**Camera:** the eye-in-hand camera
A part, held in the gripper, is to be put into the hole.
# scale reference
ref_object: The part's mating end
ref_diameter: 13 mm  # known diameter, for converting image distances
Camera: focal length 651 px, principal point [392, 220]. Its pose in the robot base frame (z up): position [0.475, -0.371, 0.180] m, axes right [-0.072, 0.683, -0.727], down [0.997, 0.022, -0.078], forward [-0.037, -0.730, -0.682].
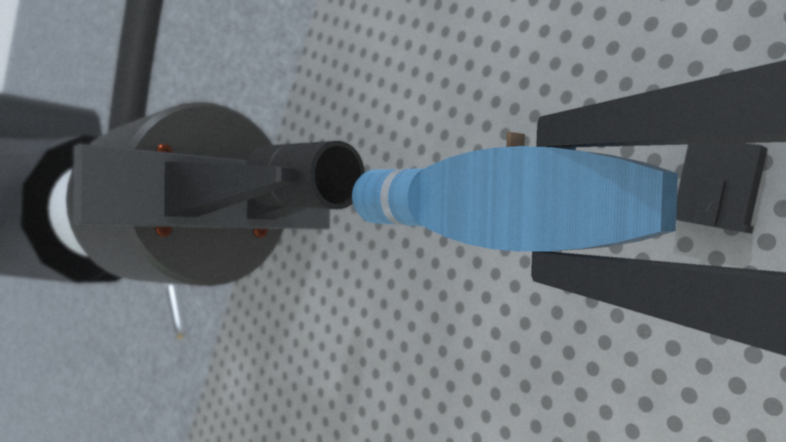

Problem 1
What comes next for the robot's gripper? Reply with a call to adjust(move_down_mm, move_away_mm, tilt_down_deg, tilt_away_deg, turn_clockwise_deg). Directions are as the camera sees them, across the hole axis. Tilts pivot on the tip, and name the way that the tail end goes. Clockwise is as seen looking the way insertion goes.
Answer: adjust(-5.1, -2.9, 1, 2, 0)

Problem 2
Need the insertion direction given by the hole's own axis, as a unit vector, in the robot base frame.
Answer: [-0.03, -1.00, -0.01]

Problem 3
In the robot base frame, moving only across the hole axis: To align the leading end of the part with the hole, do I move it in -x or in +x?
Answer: -x

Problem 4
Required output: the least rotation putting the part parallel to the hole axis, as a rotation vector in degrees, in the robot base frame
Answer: [-2, 0, 0]

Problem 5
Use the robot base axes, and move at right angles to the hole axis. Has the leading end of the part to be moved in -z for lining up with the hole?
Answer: No

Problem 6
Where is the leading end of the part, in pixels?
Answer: [371, 196]

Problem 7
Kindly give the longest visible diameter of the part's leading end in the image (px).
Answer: 47 px

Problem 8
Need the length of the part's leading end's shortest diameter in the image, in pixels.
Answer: 36 px

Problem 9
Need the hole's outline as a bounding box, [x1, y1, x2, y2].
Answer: [314, 145, 361, 204]

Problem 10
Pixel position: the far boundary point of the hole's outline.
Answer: [361, 175]

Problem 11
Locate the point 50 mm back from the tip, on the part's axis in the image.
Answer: [538, 199]

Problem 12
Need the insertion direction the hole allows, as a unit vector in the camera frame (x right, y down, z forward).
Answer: [-0.67, -0.05, 0.74]

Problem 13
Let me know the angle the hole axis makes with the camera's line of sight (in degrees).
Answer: 38°

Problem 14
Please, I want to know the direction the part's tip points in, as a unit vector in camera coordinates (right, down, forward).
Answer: [-0.65, -0.04, 0.76]

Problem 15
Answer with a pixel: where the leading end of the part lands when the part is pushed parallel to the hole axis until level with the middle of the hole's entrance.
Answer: [347, 195]

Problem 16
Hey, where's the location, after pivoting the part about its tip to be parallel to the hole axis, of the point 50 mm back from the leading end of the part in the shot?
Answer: [543, 202]

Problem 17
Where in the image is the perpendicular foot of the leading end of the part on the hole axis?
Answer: [362, 175]

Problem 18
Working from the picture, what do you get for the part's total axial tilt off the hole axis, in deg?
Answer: 2°
